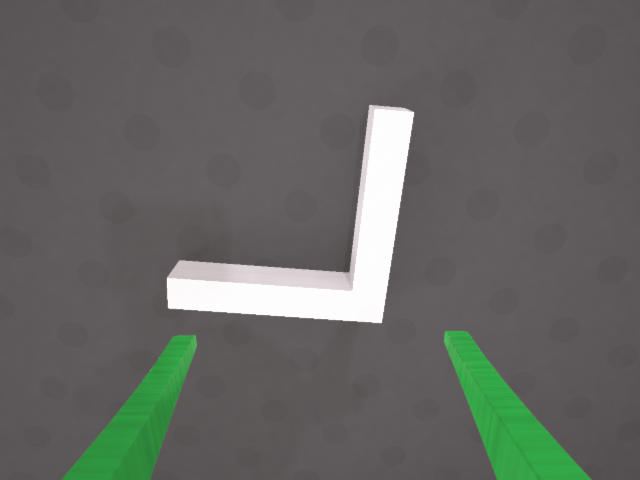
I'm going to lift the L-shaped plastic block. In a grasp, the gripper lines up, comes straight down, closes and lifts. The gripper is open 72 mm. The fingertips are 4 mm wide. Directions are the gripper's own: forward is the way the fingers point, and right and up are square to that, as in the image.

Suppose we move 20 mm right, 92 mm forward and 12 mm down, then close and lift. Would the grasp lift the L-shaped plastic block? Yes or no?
Yes
